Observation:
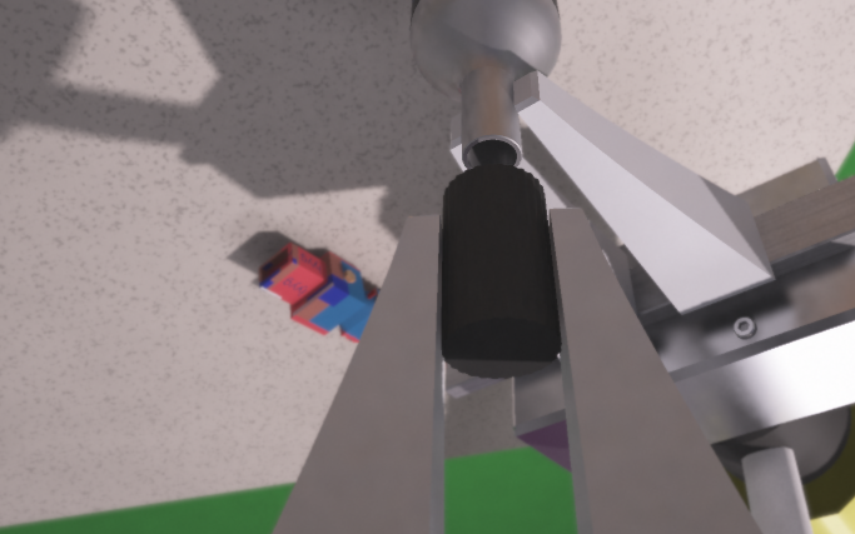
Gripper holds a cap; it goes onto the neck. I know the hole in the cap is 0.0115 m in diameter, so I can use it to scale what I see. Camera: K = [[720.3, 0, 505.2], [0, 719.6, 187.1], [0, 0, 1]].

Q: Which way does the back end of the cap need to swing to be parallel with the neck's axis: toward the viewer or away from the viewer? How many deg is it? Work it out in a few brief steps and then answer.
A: Leading end at (494, 199)
20 mm back along its center line: (499, 300)
If it were straight, that would be at (499, 300)
The difference has a component of 0.1 px toward the viewer
At about 3.79 px/mm, that's 0.1 / 3.79 = 0.0 mm
Its back end leans asin(0.0 / 20) = 0° that way
Final answer: 0°
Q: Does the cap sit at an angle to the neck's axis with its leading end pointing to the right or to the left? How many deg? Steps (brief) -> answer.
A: Leading end at (494, 199)
20 mm back along its center line: (499, 300)
If it were straight, that would be at (499, 300)
The difference has a component of 0.0 px to the left
At about 6.79 px/mm, that's 0.0 / 6.79 = 0.0 mm
Its back end leans asin(0.0 / 20) = 0° that way
Final answer: 0°
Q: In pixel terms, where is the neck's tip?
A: (492, 157)
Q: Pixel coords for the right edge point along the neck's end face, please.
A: (522, 156)
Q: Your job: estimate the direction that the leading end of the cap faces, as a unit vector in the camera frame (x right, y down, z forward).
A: [-0.05, -0.74, 0.67]
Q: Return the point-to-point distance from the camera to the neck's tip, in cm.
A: 12.6 cm
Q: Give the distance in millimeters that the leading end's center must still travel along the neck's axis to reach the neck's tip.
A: 9.7 mm
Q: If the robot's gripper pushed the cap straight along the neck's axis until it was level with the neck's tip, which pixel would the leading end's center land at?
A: (492, 157)
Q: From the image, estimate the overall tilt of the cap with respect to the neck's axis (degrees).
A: 0
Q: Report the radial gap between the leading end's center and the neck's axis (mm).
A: 0.0
